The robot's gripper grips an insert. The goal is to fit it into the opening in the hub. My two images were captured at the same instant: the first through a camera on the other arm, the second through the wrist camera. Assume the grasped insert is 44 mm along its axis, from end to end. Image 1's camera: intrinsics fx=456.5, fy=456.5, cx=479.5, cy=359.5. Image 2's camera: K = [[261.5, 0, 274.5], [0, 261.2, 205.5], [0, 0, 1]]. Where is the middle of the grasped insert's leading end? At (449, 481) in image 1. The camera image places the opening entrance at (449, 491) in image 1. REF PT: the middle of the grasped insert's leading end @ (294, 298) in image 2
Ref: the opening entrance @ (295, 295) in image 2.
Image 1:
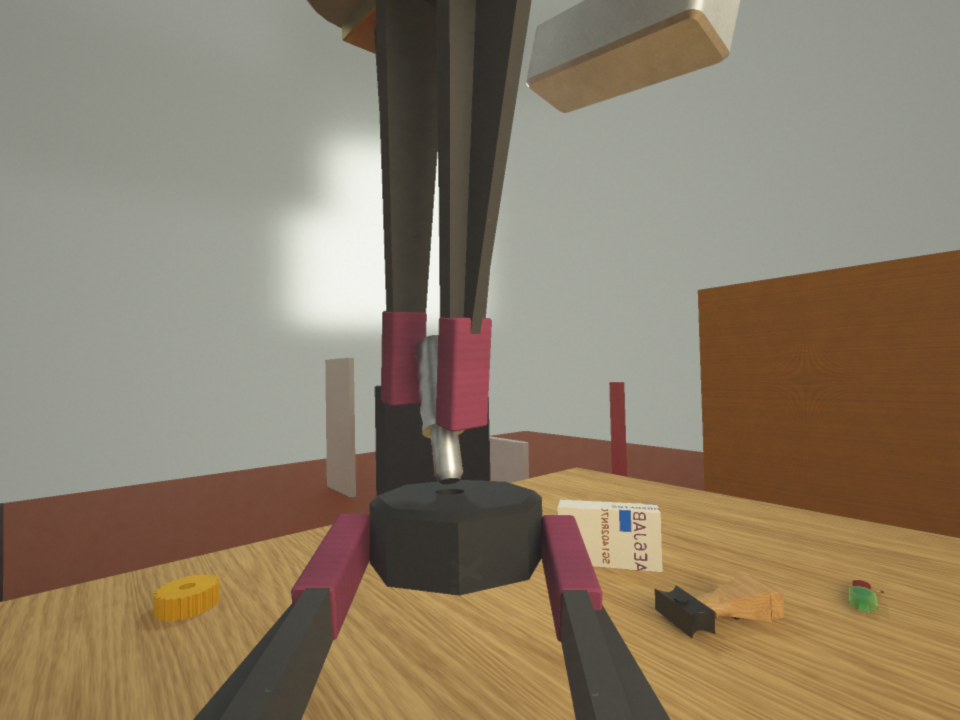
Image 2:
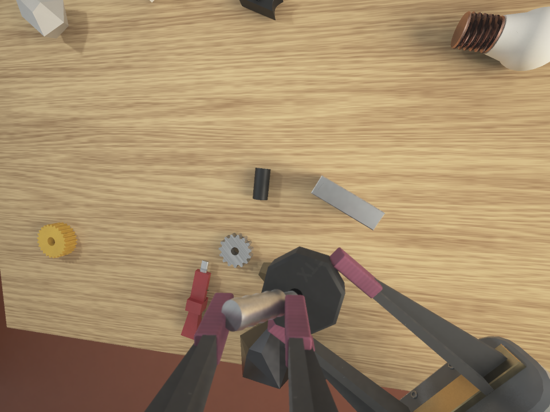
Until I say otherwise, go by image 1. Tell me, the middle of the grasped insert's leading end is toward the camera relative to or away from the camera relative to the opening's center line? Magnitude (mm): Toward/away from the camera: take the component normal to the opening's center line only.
0.0 mm

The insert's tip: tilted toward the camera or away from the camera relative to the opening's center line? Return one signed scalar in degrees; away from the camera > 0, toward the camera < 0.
-26

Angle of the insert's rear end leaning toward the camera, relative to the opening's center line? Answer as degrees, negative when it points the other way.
-26

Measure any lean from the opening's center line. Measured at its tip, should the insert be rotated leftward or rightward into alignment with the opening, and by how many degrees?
Leftward, 6°

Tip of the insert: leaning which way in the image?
Right
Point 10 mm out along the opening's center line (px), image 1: (449, 454)
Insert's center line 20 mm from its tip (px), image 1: (442, 413)
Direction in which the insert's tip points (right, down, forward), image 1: [0.15, 0.85, -0.51]
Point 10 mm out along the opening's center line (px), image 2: (292, 304)
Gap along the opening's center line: 2.8 mm
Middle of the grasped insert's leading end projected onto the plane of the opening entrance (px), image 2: (295, 295)
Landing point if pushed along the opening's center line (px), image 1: (449, 491)
